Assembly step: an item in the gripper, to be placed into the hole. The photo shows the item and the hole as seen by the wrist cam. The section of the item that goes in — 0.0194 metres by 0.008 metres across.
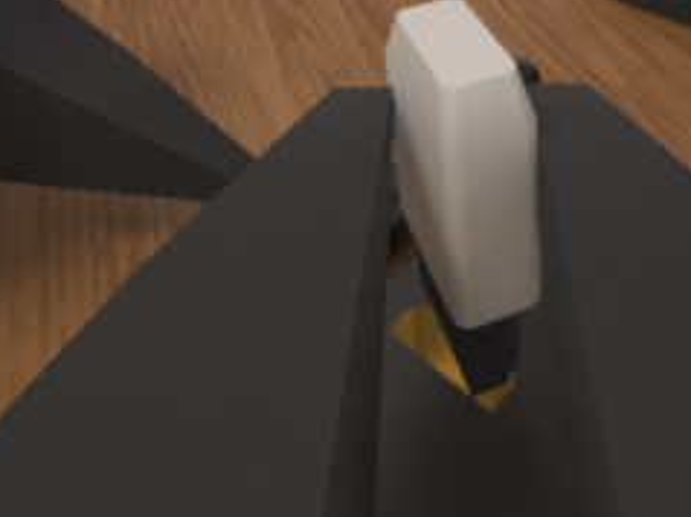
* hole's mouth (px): (456, 348)
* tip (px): (471, 324)
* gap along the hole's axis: 10.7 mm
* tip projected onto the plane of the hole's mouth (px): (474, 378)
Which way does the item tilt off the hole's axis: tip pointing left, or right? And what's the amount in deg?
0 degrees
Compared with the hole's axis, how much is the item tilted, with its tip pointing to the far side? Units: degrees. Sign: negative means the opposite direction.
0
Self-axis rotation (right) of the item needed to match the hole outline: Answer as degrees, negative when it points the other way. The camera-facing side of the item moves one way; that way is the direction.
28
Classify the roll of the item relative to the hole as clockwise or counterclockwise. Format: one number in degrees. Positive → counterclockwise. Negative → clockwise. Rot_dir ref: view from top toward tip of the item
-28
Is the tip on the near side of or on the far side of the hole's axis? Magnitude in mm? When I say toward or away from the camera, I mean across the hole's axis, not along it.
near side, 4.8 mm
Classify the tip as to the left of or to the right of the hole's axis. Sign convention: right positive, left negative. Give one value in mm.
2.4
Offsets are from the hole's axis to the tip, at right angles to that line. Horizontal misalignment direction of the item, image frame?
right
